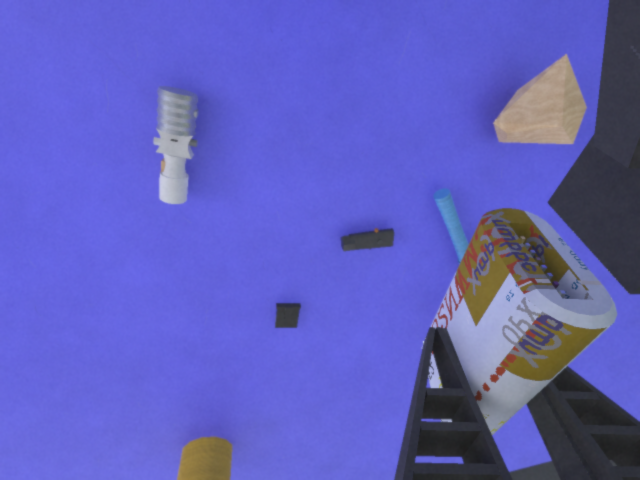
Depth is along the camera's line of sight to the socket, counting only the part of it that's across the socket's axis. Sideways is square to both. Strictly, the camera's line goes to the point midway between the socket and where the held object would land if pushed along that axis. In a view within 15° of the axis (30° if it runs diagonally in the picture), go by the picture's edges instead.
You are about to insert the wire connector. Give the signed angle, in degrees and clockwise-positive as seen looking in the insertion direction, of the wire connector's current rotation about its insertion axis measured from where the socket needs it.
-3.0°
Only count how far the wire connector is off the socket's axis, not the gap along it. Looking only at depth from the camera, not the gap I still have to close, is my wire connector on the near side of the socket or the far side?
It's on the near side.
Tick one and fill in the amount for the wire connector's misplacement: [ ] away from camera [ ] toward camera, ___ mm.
Toward camera, 4 mm
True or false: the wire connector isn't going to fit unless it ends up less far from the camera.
False
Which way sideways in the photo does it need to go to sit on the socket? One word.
left
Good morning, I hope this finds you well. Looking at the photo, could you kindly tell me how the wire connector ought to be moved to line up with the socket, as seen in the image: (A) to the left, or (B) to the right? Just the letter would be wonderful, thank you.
A
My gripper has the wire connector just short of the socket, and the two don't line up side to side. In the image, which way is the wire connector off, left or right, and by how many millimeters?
Right, 4 mm
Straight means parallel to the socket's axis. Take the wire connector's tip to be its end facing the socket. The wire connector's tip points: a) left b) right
a
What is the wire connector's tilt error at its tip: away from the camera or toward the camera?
The tip is off by 1.8° away from the camera.
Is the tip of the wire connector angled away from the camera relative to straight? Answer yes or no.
yes
